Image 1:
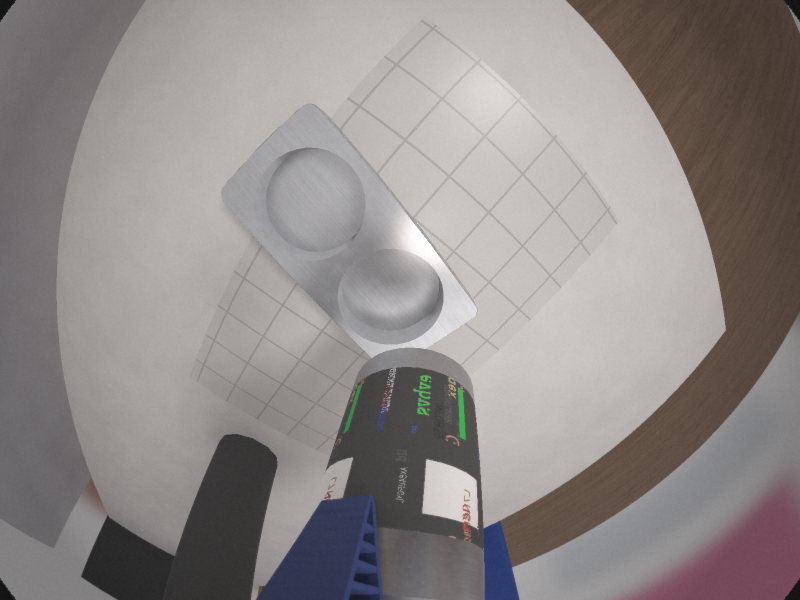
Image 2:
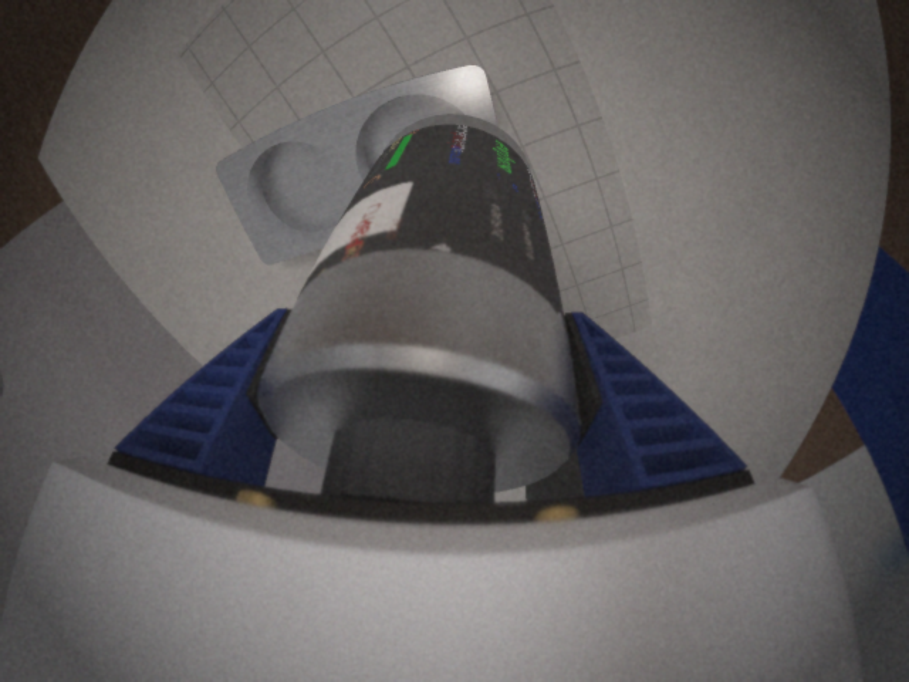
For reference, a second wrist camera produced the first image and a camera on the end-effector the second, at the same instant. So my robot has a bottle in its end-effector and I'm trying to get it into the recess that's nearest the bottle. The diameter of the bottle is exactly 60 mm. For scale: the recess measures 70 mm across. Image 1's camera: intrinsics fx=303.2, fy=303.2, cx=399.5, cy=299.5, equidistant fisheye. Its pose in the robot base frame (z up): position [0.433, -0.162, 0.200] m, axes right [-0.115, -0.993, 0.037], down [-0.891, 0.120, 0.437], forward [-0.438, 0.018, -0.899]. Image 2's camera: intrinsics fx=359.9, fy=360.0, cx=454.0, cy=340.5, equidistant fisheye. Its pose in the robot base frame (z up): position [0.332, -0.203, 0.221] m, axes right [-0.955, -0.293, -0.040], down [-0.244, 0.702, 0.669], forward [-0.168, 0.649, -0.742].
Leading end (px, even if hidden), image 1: (413, 392)
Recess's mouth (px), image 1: (390, 300)
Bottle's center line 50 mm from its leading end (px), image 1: (403, 477)
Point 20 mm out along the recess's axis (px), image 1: (391, 315)
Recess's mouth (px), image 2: (416, 155)
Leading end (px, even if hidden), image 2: (453, 186)
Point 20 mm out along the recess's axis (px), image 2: (411, 163)
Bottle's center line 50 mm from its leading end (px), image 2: (440, 267)
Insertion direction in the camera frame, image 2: [0.04, -0.67, 0.74]
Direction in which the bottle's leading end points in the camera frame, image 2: [0.07, -0.77, 0.63]
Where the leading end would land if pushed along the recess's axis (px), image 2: (458, 152)
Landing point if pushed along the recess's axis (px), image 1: (406, 326)

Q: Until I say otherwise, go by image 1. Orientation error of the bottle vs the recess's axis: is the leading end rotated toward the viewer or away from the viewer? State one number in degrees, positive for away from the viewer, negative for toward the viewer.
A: -1

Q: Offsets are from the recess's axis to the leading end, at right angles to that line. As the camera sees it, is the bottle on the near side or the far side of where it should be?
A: the far side

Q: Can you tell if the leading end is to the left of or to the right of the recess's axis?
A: Right

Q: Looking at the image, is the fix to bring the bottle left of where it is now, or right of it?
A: The fix is to bring it left.

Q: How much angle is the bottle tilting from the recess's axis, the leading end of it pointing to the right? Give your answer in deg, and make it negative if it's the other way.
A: 9

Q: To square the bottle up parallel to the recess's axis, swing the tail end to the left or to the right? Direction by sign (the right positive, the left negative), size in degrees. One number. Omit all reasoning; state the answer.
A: 9

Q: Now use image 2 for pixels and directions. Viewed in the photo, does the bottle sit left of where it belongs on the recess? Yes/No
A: No

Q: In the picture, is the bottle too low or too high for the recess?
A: It's too high in the picture.

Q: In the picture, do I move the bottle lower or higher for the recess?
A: Move it lower in the picture.
